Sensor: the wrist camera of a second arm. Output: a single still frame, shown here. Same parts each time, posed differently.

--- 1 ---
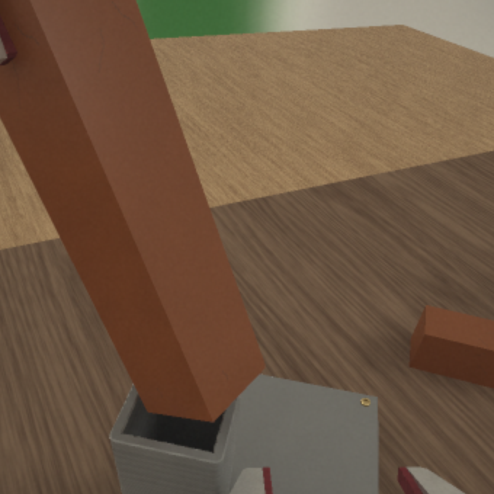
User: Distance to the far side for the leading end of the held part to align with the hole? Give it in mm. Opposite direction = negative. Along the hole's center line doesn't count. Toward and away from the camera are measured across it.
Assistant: -0.1
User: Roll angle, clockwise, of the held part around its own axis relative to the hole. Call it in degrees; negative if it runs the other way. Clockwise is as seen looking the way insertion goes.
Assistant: 22
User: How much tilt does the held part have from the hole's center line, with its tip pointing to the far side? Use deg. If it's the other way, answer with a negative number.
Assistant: -22
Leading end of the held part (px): (206, 389)
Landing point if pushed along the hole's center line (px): (206, 405)
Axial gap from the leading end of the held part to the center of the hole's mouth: 6.3 mm

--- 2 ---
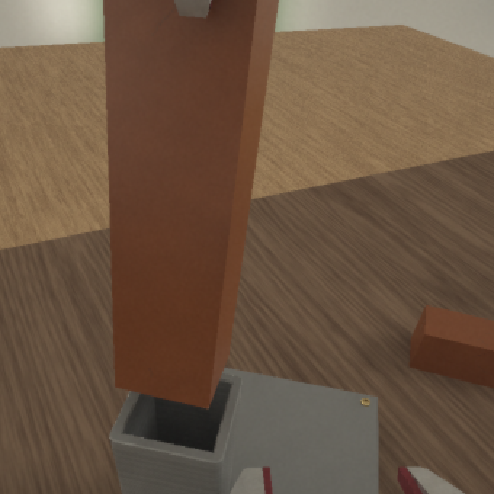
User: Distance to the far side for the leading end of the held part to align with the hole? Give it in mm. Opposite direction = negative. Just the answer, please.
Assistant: -3.6
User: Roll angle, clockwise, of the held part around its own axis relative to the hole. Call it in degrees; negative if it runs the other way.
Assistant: 1
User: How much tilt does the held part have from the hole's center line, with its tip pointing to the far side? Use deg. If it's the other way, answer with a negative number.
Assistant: -10
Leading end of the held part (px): (175, 370)
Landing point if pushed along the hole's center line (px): (176, 394)
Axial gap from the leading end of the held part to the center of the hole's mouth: 9.5 mm

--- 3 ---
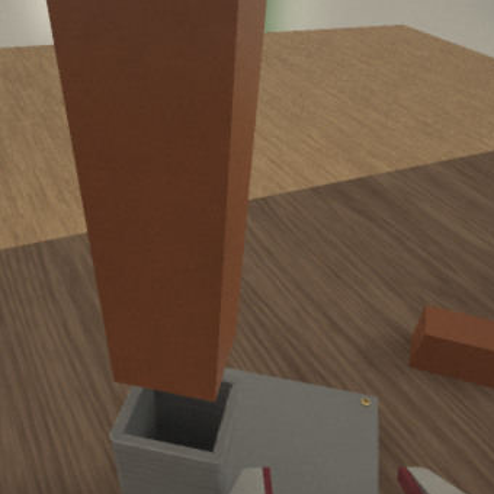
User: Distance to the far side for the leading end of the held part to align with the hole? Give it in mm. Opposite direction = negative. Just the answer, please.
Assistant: 0.0
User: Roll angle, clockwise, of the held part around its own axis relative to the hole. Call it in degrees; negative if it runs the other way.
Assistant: 0
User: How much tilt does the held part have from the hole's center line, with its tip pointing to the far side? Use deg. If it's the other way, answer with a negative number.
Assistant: 0
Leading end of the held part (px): (178, 355)
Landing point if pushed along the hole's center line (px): (180, 405)
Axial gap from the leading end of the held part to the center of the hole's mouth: 18.5 mm

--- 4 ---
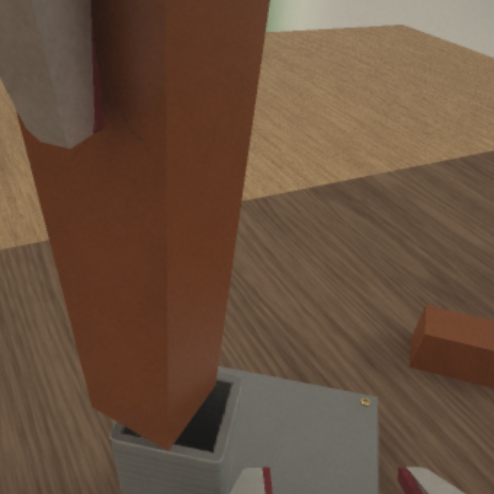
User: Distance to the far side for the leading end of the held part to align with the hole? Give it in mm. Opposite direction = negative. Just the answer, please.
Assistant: -1.9
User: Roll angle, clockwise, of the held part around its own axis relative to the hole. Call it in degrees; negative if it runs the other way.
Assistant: 17
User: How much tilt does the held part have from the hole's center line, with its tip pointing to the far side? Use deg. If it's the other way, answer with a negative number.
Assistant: 8
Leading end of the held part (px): (155, 395)
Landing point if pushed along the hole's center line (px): (156, 401)
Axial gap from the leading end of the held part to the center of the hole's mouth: 2.3 mm

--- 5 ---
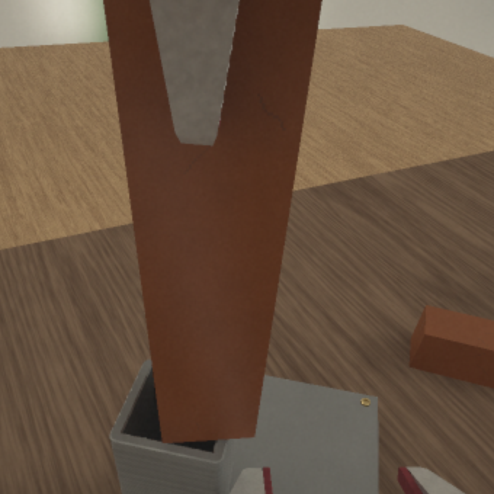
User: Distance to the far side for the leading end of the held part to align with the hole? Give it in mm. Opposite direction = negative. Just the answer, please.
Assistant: -0.2
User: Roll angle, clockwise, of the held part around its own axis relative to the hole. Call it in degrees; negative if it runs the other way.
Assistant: -18
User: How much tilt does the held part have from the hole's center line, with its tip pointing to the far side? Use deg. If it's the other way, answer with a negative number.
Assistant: 4
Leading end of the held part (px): (206, 402)
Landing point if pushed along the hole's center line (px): (206, 405)
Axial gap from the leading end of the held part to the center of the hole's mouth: 1.1 mm

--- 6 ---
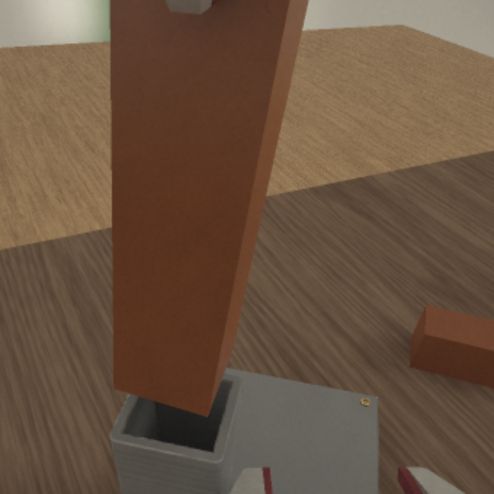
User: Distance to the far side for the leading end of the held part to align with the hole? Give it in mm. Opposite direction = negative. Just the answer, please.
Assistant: -2.0
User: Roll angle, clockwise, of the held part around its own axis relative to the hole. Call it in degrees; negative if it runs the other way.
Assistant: 2
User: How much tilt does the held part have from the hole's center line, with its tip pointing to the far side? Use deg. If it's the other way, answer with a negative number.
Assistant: -3
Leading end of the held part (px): (176, 370)
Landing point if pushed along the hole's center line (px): (177, 399)
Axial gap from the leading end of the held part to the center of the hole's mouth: 11.3 mm

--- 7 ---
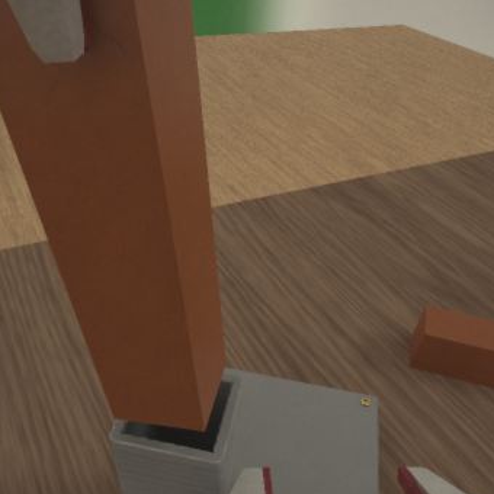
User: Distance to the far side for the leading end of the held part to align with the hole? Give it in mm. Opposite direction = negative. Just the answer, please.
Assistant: -0.7
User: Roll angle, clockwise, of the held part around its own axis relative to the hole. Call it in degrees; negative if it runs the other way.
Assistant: 1
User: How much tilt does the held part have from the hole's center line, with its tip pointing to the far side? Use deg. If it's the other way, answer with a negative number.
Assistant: -3
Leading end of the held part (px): (172, 389)
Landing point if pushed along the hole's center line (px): (173, 404)
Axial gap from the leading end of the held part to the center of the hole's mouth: 5.7 mm

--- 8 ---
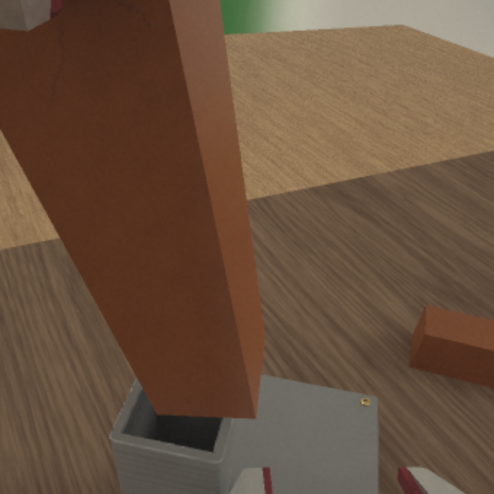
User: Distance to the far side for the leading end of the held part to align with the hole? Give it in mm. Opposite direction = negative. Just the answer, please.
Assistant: 2.4
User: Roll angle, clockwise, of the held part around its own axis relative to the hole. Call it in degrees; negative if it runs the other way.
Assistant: -4
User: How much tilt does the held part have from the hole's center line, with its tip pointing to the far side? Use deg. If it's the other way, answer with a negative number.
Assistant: 8
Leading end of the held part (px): (213, 374)
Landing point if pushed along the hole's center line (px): (211, 413)
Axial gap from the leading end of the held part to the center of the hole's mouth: 14.9 mm
